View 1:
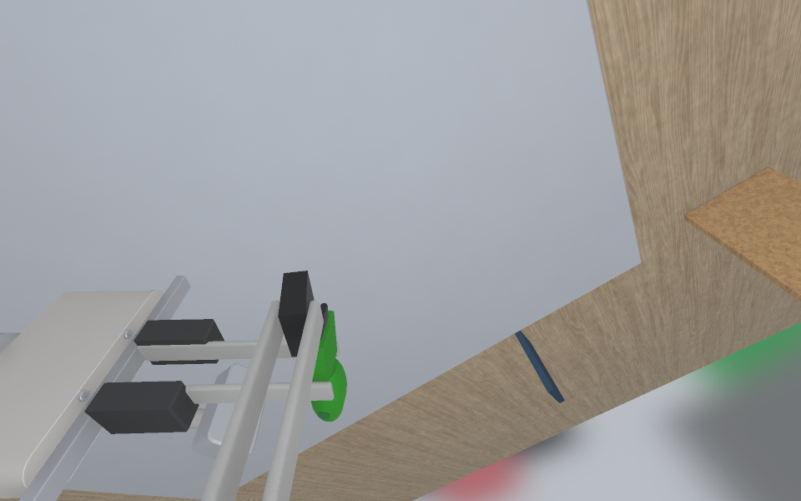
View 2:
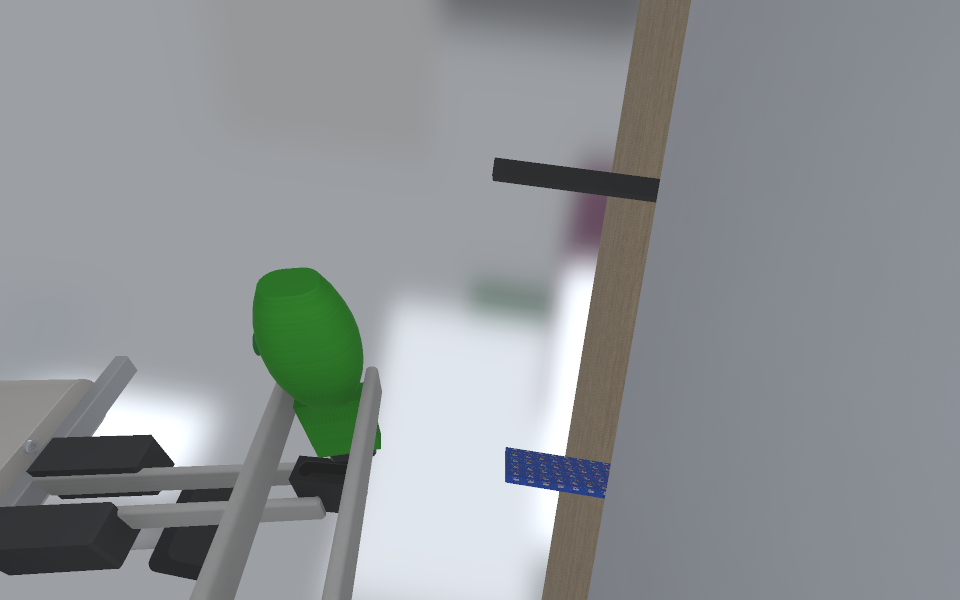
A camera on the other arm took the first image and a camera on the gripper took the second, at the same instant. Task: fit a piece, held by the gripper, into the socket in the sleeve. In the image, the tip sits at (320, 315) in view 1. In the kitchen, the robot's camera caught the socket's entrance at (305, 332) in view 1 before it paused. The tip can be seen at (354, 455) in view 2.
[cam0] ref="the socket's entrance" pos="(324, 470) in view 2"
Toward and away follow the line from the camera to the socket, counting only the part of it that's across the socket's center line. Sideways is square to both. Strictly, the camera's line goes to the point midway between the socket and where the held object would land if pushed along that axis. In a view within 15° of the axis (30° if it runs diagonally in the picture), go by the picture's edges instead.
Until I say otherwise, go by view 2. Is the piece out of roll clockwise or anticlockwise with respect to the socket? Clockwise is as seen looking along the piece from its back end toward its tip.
anticlockwise

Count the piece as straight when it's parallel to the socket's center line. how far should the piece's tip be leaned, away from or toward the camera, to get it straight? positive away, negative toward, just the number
-3°

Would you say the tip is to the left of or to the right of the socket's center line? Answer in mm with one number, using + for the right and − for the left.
11.0

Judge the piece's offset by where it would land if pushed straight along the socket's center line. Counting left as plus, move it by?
11.0 mm

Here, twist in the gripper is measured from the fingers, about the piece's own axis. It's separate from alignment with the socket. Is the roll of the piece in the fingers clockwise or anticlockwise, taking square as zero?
anticlockwise

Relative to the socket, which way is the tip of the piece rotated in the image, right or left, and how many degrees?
Right, 2 degrees

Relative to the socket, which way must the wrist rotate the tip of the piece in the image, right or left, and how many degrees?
Left, 2 degrees
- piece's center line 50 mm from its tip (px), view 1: (327, 378)
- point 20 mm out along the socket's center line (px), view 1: (312, 360)
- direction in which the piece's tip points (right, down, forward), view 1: [0.07, -0.77, -0.63]
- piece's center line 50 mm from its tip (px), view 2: (323, 372)
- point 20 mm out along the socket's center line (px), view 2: (311, 439)
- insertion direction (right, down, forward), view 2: [-0.04, 0.76, 0.65]
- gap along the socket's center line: 1.2 mm
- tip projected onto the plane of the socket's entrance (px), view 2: (354, 457)
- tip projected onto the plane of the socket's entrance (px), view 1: (319, 314)
